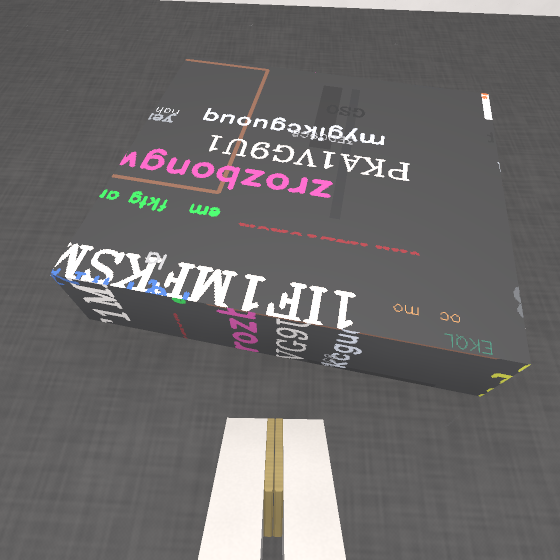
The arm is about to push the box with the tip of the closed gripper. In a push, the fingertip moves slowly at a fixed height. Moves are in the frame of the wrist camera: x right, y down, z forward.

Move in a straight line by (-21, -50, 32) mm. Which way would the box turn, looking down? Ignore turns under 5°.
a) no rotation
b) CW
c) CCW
b

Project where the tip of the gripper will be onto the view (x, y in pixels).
(224, 287)

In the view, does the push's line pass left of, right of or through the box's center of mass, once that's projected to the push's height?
Left of it

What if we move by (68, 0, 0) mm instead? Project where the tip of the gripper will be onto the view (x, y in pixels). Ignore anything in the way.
(478, 438)
